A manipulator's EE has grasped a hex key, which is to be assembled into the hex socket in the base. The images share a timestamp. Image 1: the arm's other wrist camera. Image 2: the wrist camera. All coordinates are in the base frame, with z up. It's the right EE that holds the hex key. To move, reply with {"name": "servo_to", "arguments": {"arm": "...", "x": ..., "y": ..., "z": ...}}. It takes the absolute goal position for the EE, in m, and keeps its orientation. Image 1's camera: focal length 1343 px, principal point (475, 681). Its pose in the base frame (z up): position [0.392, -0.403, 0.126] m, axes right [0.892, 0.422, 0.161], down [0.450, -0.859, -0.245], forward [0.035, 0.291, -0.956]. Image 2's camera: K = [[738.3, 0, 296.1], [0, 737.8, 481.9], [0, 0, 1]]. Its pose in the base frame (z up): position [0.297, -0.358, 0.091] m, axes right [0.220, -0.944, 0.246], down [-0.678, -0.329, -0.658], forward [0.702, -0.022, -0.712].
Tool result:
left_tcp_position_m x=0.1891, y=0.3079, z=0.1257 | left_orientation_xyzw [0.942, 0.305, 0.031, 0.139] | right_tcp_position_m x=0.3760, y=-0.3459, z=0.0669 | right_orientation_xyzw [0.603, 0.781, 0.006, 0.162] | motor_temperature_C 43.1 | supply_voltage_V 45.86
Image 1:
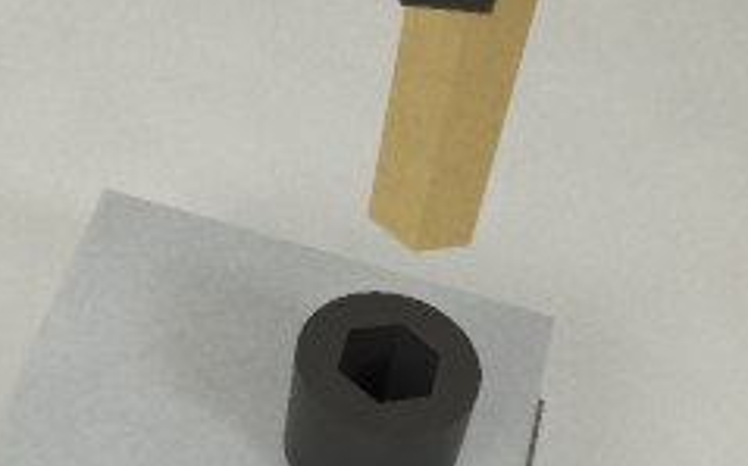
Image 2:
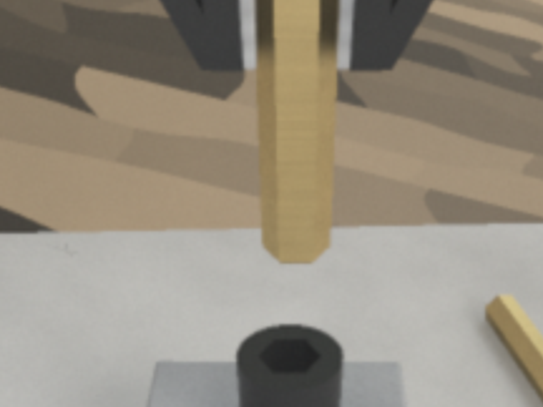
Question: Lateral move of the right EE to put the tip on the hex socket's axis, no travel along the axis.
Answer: {"name": "servo_to", "arguments": {"arm": "right", "x": 0.3758, "y": -0.3451, "z": 0.0667}}
